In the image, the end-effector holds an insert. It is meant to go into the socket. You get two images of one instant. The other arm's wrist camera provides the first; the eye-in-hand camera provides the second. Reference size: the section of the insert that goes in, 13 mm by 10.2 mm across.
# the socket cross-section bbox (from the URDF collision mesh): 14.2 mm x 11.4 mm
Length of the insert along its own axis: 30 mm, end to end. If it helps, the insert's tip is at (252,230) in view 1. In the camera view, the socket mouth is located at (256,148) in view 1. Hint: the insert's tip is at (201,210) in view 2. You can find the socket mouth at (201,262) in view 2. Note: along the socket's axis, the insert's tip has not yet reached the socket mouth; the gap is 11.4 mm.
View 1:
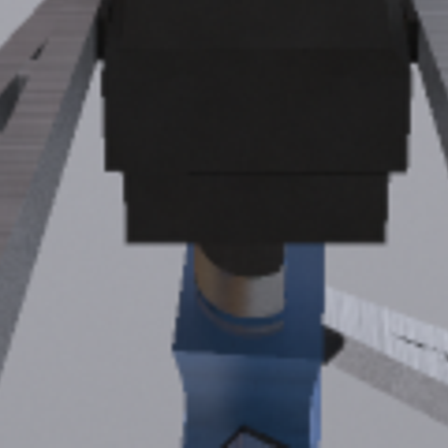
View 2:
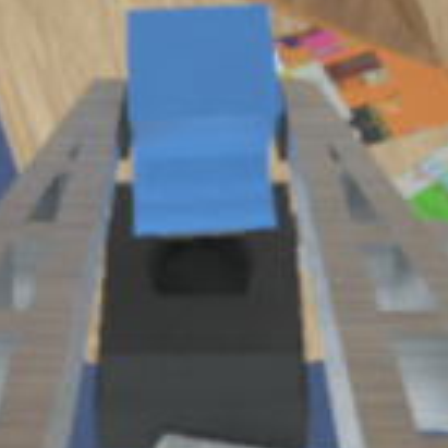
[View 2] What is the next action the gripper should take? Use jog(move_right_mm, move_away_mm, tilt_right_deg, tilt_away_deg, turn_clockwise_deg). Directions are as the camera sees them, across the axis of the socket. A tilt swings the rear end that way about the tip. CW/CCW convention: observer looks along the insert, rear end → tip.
jog(0.0, -0.3, 0, 0, 4)
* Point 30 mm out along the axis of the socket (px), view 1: (255,353)
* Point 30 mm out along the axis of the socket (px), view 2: (200,123)
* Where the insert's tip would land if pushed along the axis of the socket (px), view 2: (201,260)
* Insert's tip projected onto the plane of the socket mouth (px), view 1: (253,148)
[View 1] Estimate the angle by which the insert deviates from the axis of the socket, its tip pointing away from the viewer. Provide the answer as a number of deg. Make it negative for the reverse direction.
0
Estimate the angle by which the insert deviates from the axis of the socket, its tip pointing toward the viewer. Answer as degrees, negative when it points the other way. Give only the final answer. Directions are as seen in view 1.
0
